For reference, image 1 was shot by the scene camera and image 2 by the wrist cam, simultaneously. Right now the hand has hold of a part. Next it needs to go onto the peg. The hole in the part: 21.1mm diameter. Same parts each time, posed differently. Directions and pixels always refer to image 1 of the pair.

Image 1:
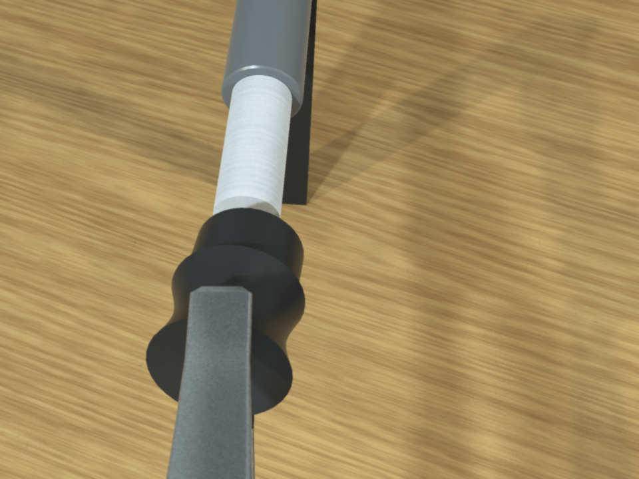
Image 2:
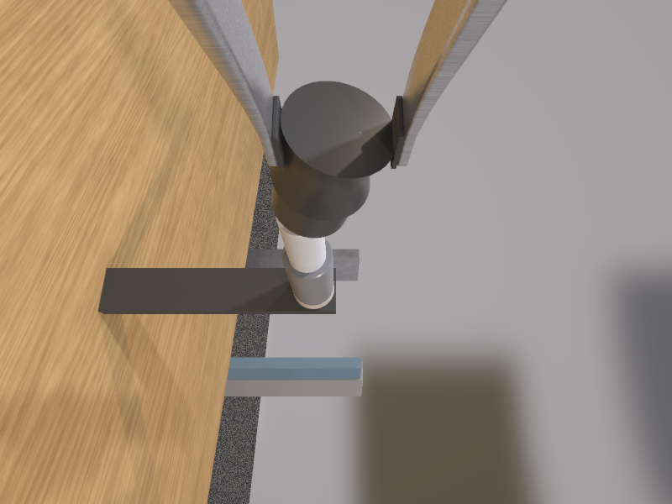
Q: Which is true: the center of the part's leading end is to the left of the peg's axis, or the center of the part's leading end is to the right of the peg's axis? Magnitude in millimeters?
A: Right, 2 mm
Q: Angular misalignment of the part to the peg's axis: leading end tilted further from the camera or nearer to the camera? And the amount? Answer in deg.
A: Further, 14 degrees
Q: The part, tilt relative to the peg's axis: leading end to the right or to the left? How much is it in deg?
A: Right, 5 degrees
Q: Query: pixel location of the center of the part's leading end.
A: (250, 250)
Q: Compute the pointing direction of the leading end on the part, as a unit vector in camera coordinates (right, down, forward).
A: [0.10, -0.63, 0.77]

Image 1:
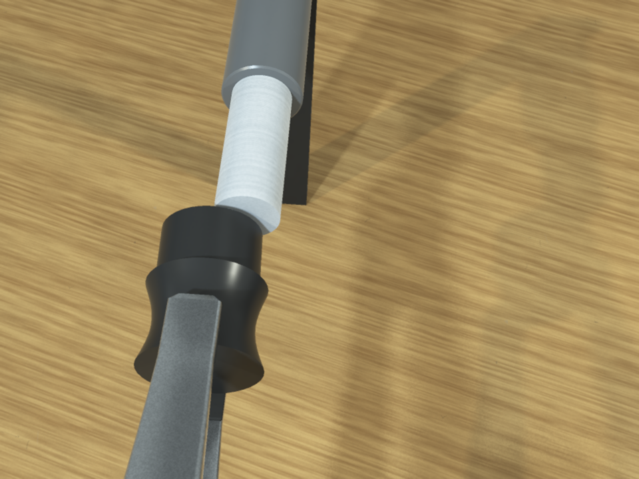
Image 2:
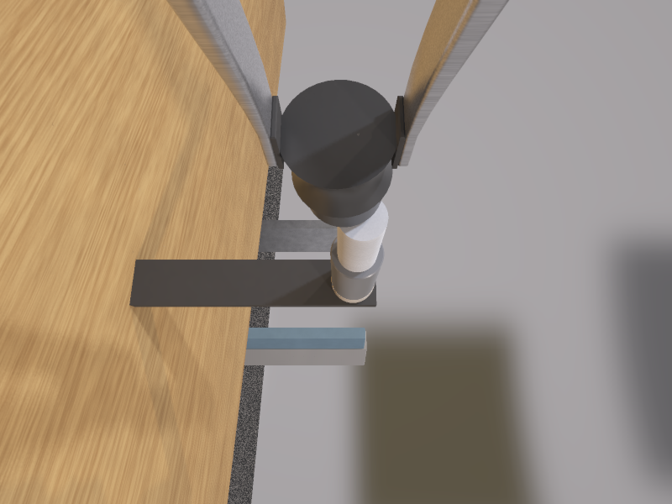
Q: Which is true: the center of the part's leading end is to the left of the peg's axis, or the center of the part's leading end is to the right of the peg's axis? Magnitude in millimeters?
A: Left, 9 mm
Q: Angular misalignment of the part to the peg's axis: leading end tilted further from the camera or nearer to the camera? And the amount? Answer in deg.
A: Nearer, 3 degrees
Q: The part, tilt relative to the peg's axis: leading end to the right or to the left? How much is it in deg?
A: Left, 3 degrees
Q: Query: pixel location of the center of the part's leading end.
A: (212, 233)
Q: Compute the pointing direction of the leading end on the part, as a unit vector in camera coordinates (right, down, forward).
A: [0.01, -0.85, 0.53]

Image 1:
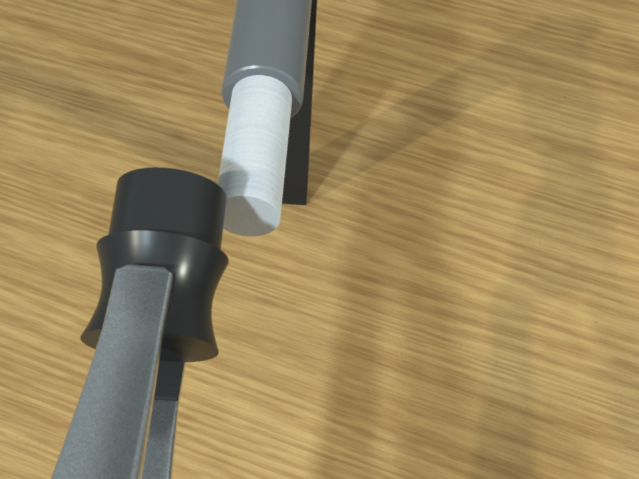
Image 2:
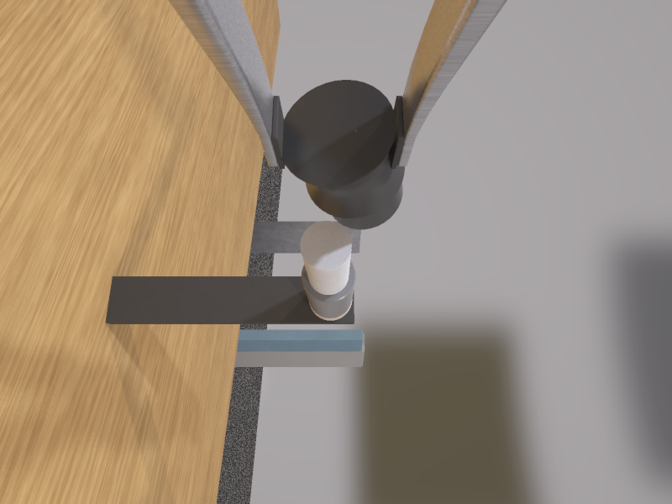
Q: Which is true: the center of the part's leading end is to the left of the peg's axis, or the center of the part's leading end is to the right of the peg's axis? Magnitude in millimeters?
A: Left, 22 mm
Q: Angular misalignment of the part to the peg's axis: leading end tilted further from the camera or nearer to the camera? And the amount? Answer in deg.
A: Nearer, 14 degrees
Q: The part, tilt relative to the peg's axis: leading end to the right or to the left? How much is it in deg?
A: Left, 2 degrees
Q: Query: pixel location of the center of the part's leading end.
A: (172, 191)
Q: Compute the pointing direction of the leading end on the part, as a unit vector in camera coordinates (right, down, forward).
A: [0.06, -0.93, 0.36]

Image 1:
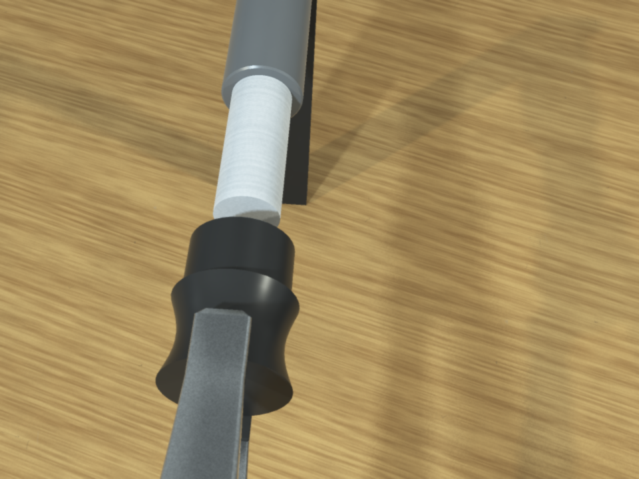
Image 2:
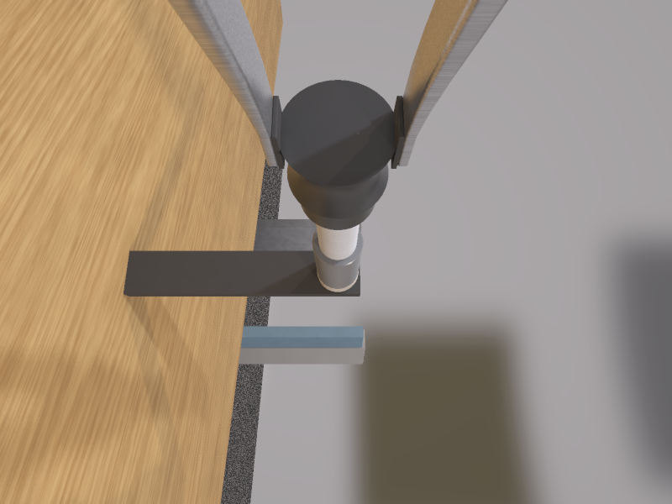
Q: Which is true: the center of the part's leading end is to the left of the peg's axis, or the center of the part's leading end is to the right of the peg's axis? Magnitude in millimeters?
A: 0 mm
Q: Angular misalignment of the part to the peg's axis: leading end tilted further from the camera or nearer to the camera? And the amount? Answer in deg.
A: 0 degrees
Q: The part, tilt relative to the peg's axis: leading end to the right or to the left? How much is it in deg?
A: 0 degrees
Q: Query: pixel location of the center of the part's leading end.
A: (242, 247)
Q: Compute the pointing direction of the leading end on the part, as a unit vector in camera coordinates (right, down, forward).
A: [0.05, -0.81, 0.58]

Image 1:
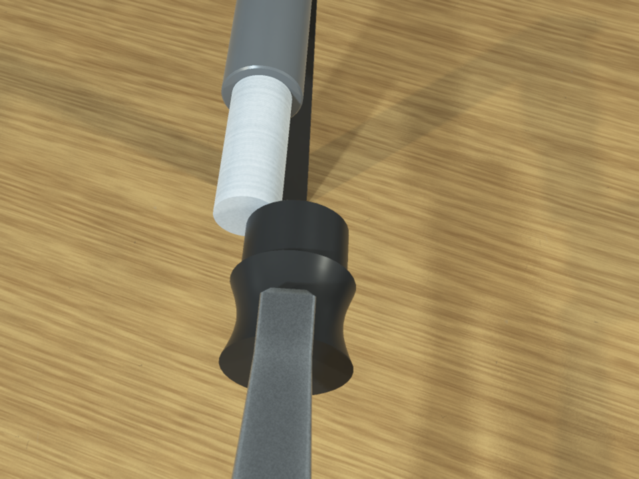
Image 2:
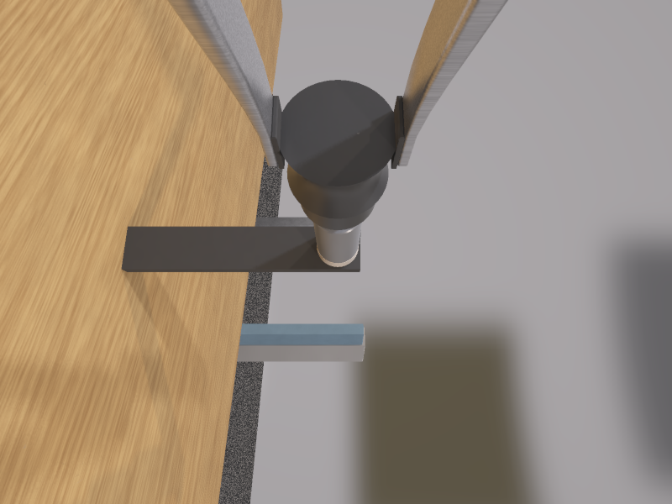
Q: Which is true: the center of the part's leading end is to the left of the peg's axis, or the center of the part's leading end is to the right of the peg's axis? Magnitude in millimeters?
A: Right, 15 mm
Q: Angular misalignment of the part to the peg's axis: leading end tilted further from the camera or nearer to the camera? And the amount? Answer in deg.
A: 0 degrees
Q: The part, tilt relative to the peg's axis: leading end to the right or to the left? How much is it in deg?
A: 0 degrees
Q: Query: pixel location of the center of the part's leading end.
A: (297, 231)
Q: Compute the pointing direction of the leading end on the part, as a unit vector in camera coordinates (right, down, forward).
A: [0.05, -0.81, 0.58]

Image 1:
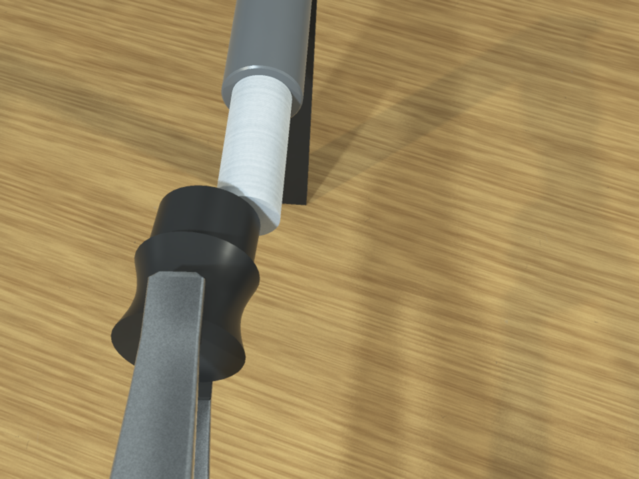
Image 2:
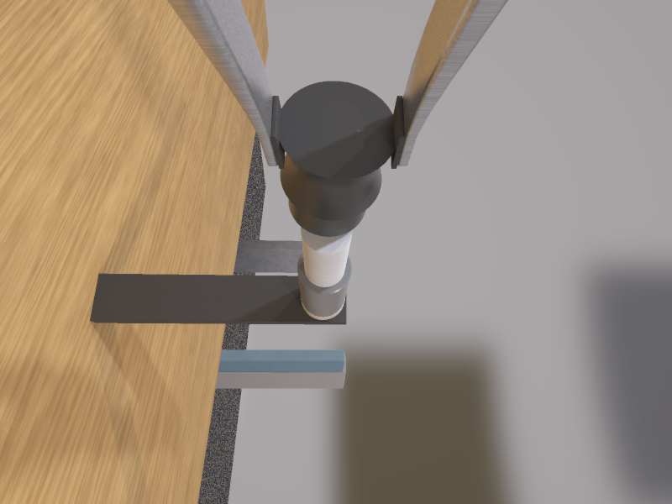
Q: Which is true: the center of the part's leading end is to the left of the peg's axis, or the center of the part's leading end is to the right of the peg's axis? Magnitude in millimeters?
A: Left, 10 mm
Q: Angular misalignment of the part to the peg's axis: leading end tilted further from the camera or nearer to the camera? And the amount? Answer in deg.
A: Further, 2 degrees
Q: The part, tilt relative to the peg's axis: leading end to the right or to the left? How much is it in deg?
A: Right, 3 degrees
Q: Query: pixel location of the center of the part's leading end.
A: (209, 219)
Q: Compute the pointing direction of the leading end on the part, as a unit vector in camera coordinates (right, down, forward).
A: [0.10, -0.78, 0.62]
